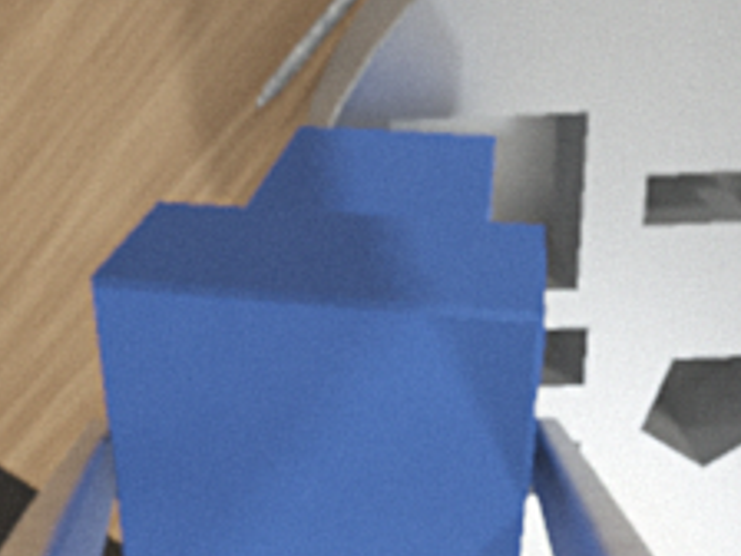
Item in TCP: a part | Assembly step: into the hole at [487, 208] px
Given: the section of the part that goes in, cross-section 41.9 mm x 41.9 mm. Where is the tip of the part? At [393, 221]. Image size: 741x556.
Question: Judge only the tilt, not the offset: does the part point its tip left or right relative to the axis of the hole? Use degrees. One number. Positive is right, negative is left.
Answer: 10.8

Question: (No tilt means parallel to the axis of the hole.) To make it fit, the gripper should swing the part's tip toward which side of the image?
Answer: Left

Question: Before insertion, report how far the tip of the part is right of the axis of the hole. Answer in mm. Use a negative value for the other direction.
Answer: -20.9

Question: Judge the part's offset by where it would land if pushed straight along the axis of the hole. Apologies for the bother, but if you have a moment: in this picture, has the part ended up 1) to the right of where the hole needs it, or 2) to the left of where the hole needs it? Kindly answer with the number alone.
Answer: 2

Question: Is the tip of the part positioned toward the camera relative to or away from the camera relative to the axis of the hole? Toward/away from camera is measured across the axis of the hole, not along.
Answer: toward

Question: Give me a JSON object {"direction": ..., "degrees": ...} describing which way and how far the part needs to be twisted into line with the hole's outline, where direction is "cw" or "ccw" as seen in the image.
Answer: {"direction": "ccw", "degrees": 2.5}
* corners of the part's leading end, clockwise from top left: [299, 125], [496, 135], [484, 312], [302, 297]
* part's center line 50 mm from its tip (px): [359, 330]
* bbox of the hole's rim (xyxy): [390, 111, 589, 298]
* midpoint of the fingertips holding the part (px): [323, 441]
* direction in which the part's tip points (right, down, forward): [0.20, -0.42, 0.89]
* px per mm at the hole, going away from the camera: 4.0
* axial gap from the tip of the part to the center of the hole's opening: 9.4 mm
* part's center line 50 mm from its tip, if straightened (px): [413, 327]
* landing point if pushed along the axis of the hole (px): [391, 205]
